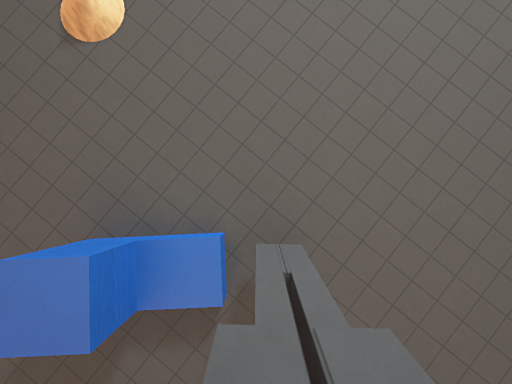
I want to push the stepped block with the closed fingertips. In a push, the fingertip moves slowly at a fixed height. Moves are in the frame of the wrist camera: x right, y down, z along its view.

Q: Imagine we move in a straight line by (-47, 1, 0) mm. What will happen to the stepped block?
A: It slides along with almost no turn.

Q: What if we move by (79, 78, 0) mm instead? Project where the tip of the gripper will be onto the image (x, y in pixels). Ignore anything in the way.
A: (400, 376)
